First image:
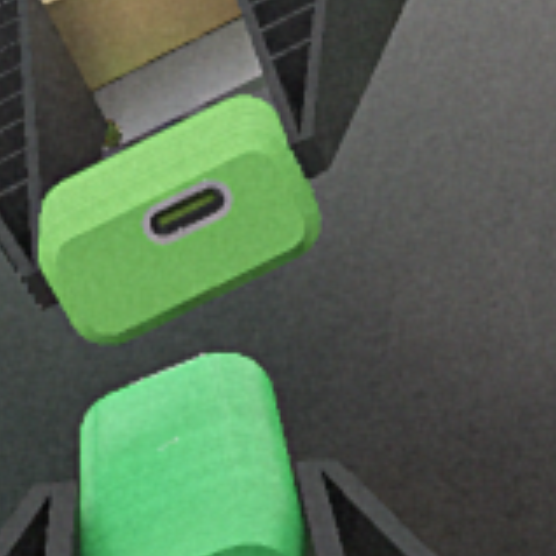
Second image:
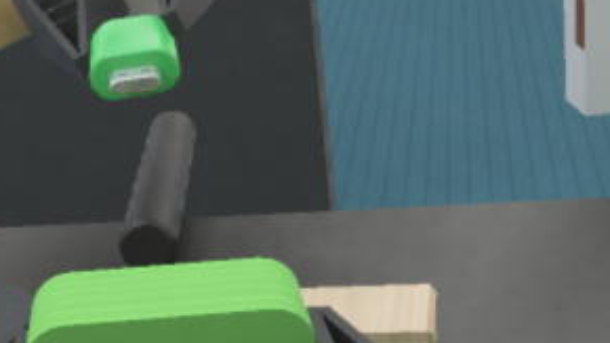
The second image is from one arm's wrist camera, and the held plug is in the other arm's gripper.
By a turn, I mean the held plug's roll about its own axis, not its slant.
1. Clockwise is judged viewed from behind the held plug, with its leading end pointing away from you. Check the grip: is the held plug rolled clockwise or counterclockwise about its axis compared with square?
Counterclockwise
